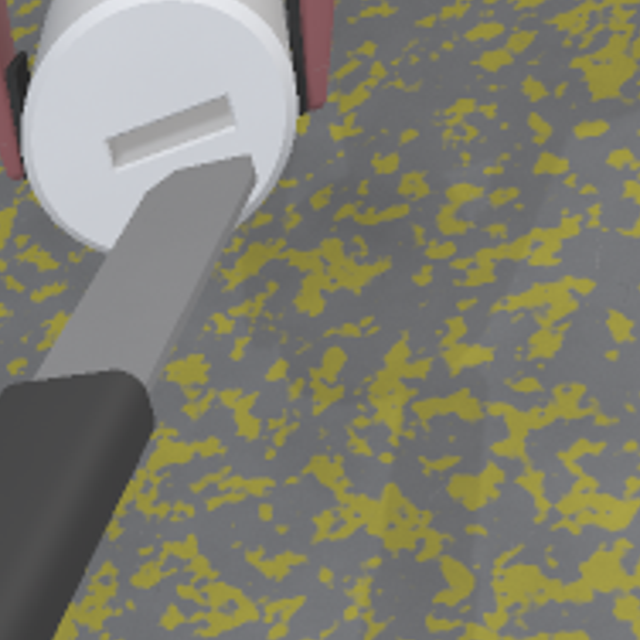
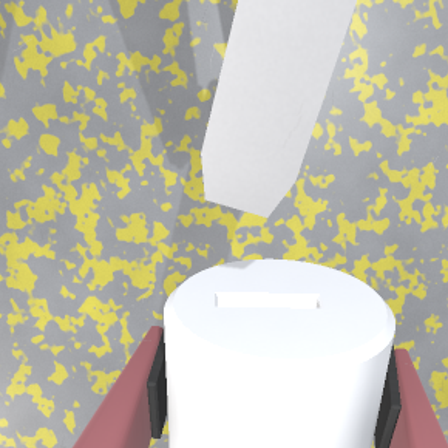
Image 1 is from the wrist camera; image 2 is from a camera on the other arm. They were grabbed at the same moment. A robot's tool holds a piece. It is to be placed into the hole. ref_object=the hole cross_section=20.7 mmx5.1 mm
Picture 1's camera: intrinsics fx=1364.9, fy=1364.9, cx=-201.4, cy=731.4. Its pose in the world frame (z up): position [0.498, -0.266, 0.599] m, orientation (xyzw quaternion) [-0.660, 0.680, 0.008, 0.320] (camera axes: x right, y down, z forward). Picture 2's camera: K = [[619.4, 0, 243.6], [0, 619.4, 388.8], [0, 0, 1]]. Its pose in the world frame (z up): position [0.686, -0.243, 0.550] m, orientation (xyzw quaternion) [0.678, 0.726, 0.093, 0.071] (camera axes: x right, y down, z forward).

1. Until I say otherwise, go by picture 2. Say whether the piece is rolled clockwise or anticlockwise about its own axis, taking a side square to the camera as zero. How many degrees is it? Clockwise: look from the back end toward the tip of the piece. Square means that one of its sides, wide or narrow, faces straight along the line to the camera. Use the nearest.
Anticlockwise, 4°
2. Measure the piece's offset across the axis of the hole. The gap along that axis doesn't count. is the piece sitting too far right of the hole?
no
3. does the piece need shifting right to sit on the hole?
yes
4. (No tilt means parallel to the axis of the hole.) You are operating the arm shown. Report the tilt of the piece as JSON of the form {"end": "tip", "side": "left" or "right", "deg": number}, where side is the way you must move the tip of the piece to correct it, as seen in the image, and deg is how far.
{"end": "tip", "side": "right", "deg": 14}
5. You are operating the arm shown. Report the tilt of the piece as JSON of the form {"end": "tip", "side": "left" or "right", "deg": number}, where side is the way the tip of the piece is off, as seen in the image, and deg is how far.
{"end": "tip", "side": "left", "deg": 14}
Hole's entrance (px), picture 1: (169, 134)
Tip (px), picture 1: (212, 164)
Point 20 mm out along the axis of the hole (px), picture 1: (168, 180)
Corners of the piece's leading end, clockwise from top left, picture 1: (175, 169), (249, 153), (250, 159), (177, 175)
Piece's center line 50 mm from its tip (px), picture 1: (126, 320)
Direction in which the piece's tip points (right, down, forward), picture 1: [0.42, -0.68, 0.59]
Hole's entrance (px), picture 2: (268, 300)
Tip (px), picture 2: (236, 208)
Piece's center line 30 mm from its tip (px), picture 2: (288, 29)
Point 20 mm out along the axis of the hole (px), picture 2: (275, 202)
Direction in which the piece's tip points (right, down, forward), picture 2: [-0.28, 0.77, 0.57]
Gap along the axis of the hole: 18.5 mm
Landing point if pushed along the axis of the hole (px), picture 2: (234, 298)
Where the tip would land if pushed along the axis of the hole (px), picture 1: (211, 122)
